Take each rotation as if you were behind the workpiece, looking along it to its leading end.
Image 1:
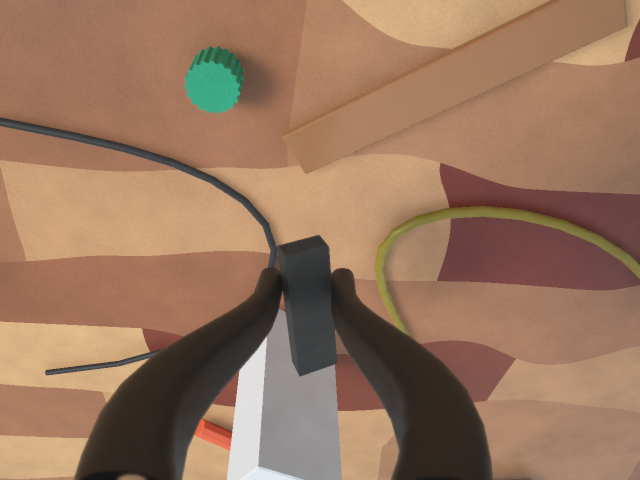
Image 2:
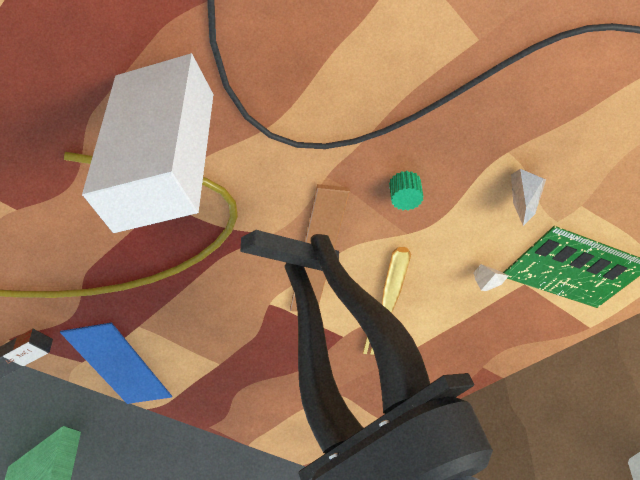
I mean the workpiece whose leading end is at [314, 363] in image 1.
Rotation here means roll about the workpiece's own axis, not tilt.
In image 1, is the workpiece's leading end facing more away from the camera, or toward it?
Away
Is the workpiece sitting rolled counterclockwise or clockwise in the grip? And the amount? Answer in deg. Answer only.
22.8° counterclockwise
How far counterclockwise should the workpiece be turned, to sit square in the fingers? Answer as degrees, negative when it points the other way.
-22.8
